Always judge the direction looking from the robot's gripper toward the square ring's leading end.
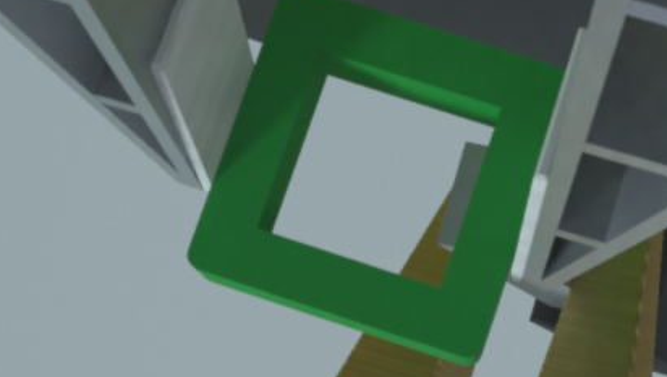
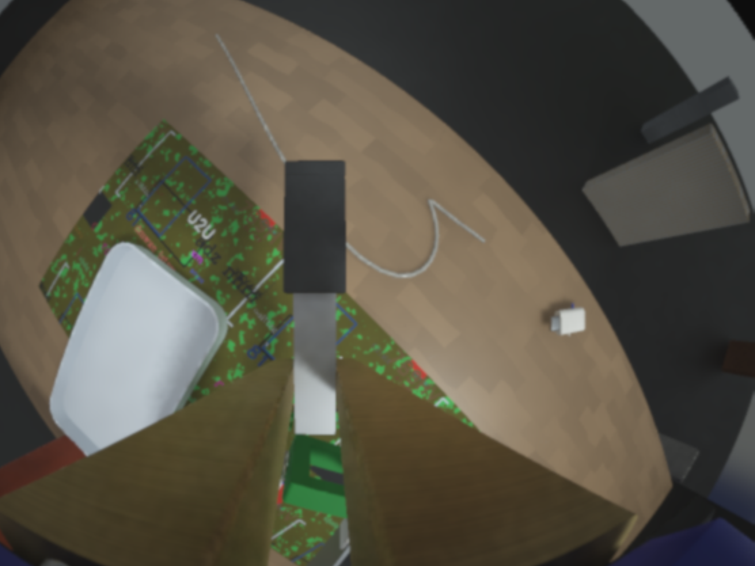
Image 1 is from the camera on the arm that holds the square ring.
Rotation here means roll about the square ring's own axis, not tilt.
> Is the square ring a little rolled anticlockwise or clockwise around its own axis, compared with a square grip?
clockwise

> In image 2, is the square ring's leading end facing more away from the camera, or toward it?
toward

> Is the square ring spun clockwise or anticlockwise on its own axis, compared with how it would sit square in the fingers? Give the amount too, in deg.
1.6° clockwise
